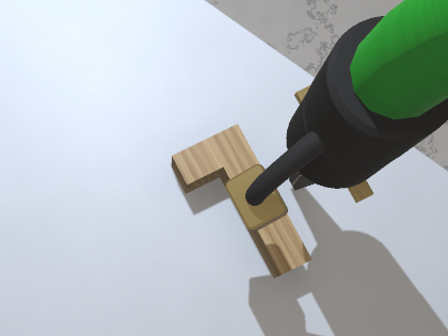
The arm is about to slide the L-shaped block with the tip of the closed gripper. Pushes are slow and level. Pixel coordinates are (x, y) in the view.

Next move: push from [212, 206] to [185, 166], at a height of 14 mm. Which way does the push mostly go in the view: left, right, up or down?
up

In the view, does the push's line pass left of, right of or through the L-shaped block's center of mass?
Left of it

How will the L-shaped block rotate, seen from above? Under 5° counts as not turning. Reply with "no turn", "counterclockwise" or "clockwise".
clockwise
